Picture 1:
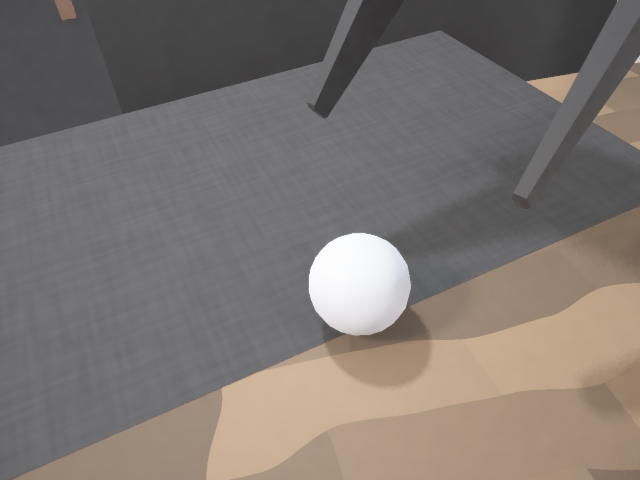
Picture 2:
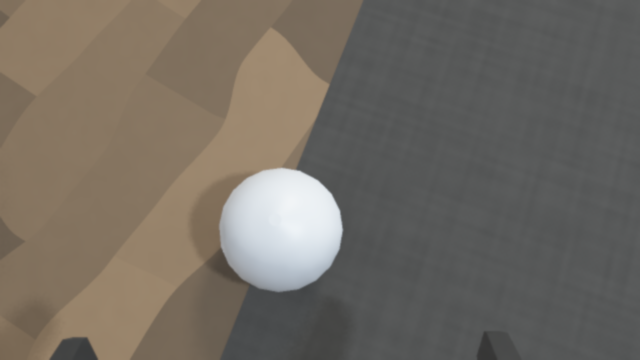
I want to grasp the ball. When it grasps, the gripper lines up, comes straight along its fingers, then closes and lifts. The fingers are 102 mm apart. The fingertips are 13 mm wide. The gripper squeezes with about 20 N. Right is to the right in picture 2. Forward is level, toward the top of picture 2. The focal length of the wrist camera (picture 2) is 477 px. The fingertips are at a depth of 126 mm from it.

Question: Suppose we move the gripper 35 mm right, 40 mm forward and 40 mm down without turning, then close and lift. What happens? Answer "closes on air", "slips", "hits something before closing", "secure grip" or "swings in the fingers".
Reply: hits something before closing

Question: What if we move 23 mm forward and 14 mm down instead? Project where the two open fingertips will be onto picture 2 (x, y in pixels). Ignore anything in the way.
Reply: (123, 265) and (459, 259)
